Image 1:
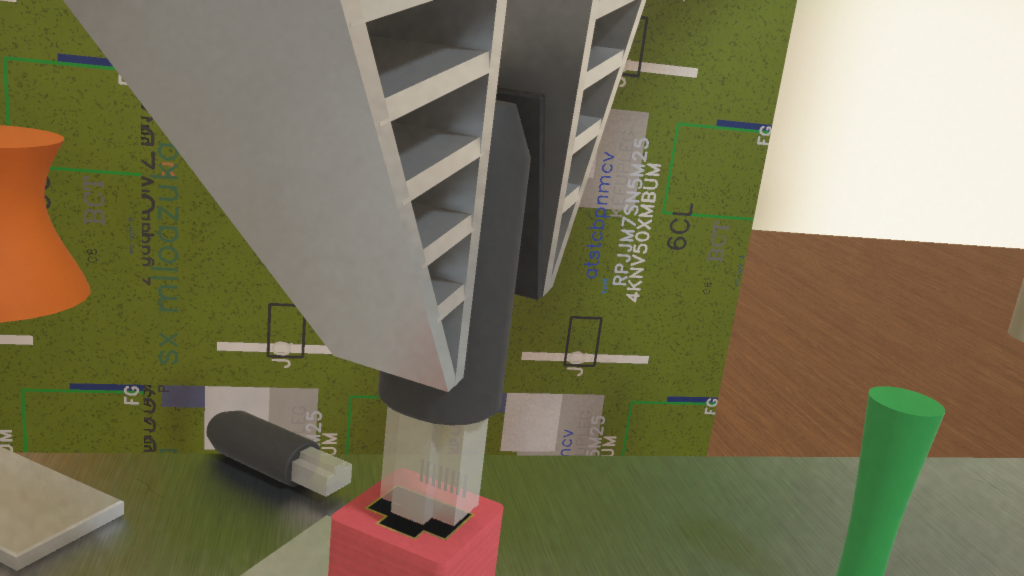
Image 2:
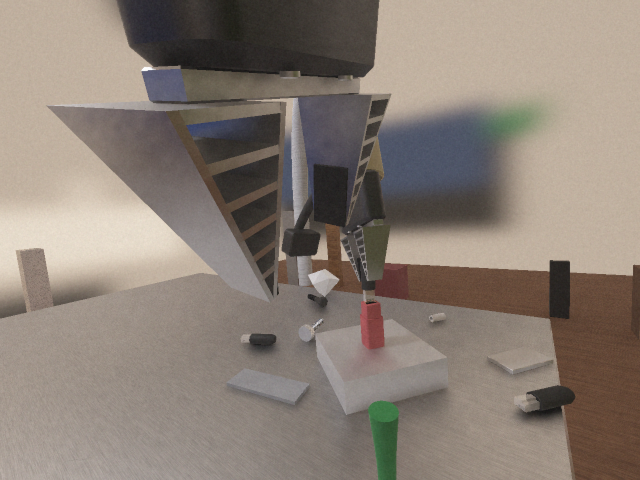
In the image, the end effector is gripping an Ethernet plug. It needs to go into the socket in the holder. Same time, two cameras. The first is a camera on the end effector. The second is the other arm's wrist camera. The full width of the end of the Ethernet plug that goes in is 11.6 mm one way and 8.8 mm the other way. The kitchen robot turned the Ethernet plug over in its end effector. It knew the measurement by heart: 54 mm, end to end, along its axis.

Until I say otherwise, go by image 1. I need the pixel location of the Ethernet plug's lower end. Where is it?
x=429, y=502

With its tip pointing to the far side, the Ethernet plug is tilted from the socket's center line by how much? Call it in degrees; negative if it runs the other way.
-1

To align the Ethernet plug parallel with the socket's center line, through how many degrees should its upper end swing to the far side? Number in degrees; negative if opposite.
-1

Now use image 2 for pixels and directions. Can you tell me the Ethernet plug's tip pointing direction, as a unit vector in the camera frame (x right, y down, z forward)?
[0.07, 0.99, 0.11]

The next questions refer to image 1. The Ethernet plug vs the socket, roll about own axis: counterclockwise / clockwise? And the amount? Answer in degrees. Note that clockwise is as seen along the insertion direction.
0 degrees

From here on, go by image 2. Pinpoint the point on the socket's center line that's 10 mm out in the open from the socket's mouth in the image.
x=370, y=294

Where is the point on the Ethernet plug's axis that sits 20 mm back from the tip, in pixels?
x=368, y=284

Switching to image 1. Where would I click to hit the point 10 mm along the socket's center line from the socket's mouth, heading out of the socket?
x=426, y=445

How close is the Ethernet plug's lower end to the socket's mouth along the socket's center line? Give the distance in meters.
0.0019 m

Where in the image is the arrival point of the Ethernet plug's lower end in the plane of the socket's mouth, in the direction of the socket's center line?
x=428, y=514

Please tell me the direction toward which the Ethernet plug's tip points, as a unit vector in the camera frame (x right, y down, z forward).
[-0.11, 0.96, 0.27]

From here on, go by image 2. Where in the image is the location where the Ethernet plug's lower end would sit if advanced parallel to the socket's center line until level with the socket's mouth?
x=369, y=302

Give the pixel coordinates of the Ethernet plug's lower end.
x=369, y=301

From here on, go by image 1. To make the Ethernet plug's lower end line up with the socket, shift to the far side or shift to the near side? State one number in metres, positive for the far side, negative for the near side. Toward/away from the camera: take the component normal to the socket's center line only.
0.0007

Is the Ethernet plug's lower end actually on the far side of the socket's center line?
no

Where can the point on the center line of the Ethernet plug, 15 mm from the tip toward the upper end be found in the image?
x=439, y=400

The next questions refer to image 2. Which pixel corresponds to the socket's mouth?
x=370, y=302

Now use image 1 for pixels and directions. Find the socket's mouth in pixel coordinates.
x=420, y=511
